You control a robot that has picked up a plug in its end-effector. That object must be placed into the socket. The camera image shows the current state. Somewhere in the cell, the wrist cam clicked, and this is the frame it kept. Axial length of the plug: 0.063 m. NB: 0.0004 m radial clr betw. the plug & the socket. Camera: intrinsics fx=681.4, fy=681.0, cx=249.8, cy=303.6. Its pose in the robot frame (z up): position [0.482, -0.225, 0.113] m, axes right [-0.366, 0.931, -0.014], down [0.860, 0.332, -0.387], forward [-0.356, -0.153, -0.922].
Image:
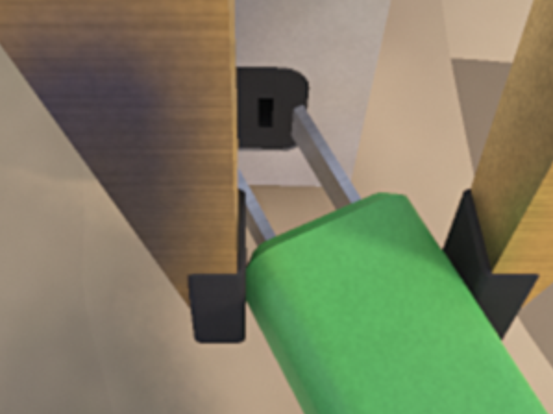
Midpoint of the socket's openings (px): (225, 112)
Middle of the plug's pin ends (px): (256, 134)
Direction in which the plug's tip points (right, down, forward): [-0.43, -0.84, 0.33]
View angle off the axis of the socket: 52 deg
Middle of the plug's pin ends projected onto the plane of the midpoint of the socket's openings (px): (259, 82)
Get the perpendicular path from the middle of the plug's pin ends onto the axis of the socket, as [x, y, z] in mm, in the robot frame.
[1.8, -5.0, -6.9]
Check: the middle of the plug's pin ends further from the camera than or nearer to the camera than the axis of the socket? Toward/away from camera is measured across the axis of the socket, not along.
Nearer
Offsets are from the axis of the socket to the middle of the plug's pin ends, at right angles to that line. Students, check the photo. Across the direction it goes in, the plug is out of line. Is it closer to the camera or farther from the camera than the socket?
Closer
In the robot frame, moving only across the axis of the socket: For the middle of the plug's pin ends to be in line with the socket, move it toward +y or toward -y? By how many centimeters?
0.5 cm -y
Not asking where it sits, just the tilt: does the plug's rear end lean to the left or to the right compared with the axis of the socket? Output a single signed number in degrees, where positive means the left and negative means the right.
-28
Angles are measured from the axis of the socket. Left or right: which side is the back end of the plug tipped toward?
Right
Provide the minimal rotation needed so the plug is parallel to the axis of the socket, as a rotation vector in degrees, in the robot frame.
[1, -1, -28]
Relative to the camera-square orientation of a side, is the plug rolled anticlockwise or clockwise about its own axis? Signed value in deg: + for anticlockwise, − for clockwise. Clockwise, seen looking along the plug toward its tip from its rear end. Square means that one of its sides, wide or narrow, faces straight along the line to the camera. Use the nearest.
-18
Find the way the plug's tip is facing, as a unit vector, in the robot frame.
[-0.68, -0.73, 0.03]
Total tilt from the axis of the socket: 28 deg
